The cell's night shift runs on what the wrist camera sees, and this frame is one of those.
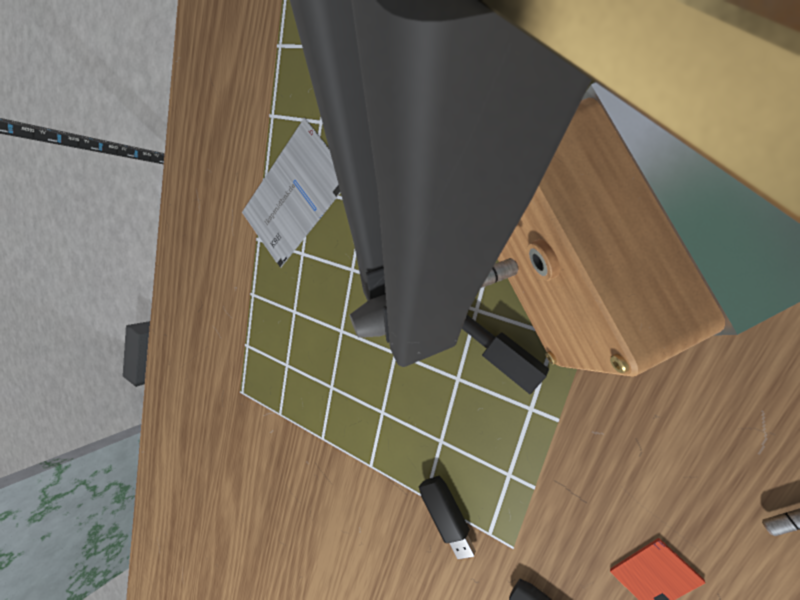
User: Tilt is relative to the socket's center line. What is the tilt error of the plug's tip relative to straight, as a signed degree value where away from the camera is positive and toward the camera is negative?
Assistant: +10°
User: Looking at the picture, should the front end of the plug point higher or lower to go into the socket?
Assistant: higher
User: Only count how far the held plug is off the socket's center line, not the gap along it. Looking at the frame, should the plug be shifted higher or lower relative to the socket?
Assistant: Lower
